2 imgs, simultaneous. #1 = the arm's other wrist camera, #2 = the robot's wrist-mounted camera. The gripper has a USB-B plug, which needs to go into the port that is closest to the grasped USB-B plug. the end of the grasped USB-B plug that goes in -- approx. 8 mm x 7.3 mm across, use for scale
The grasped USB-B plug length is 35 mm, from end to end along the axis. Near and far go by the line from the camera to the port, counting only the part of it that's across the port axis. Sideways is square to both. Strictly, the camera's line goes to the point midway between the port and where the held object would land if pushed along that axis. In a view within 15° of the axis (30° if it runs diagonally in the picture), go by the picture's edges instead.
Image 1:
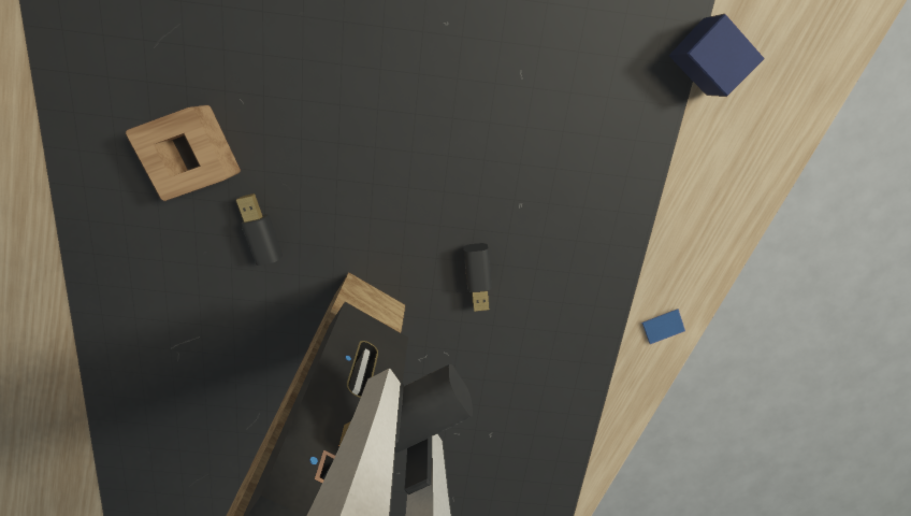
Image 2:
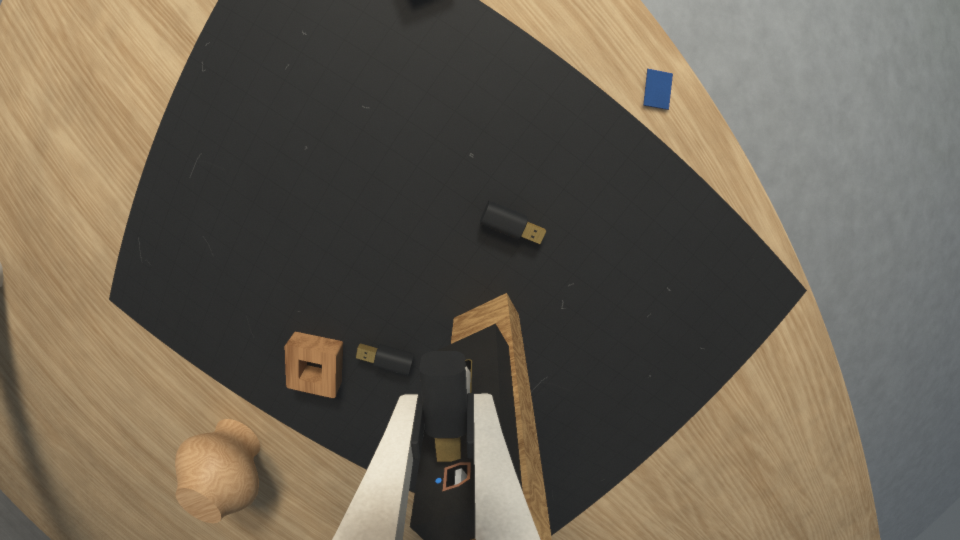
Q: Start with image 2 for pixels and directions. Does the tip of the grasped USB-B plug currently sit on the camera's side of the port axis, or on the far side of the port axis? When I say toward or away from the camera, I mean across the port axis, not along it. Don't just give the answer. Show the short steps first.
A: Image 2: tip at (449, 453), port at (456, 474)
Image 1: tip at (348, 444), port at (335, 472)
Let g be the gap along the axis, d the offset away from image 2's camera, and s the offset to the right in image 2
s ≈ 2.6 mm
In image 2 it looks 7.0 mm out along the axis: 0.78 g + 0.62 d - 0.01 s = 7.0
In image 1 it looks -1.6 mm across the axis (right is positive): -0.71 d + 0.7 s = -1.6
Solving: g = 5.2 mm, d = 4.8 mm
=> far side
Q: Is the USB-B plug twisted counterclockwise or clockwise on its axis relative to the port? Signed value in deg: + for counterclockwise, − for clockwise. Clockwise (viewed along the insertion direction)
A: +1
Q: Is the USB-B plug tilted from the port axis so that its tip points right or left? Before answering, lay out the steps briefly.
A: Tip at (449, 453)
30 mm back along its center line: (443, 377)
If it were straight, that would be at (397, 386)
The difference has a component of 41.4 px right
At about 3.48 px/mm, that's 41.4 / 3.48 = 11.9 mm
Its tail end leans asin(11.9 / 30) = 23° that way, so its tip points left
=> left
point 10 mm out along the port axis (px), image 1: (354, 446)
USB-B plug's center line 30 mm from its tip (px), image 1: (444, 397)
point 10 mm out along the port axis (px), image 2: (440, 455)
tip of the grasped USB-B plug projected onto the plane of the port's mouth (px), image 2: (457, 463)
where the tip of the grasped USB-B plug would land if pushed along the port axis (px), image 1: (339, 457)
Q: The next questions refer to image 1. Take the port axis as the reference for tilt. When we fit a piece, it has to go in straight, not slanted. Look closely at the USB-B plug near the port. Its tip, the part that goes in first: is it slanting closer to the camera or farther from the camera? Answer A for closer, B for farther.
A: A
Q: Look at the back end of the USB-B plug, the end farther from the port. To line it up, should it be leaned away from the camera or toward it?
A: Toward it
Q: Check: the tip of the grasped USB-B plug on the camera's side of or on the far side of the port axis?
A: far side
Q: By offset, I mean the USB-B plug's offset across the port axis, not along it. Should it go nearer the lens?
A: Yes
